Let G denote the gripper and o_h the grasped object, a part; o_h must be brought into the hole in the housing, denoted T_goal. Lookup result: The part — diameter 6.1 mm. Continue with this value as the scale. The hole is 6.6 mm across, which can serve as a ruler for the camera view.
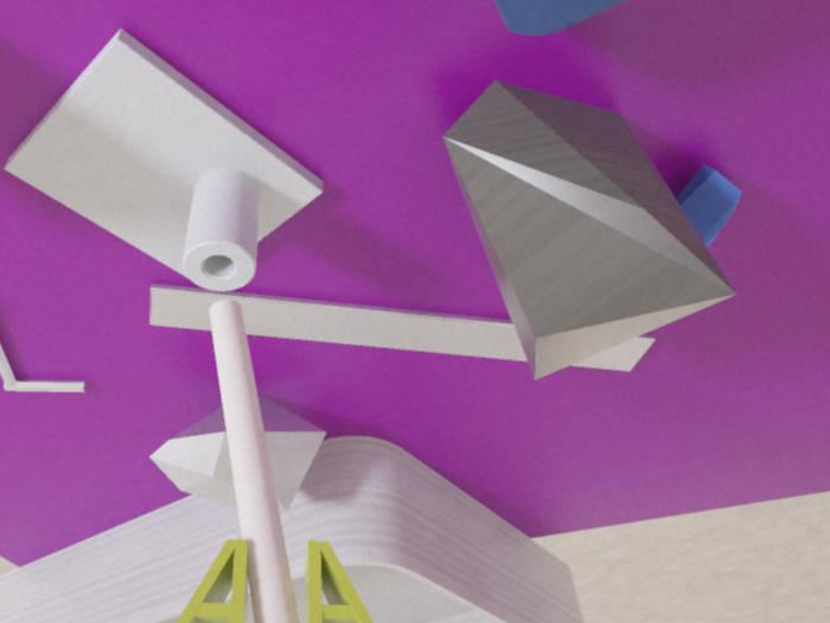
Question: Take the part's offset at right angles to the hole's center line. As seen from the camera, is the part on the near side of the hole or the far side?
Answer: near
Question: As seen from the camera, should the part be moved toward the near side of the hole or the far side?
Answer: far
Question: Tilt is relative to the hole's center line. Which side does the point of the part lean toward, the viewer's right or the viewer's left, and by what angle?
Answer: The viewer's left, 11°
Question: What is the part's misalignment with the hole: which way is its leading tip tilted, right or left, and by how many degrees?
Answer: Left, 11 degrees
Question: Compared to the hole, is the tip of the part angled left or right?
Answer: Left.
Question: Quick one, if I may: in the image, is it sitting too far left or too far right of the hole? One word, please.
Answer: right
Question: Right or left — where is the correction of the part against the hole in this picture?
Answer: Left
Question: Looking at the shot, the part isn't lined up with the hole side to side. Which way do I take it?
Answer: Left
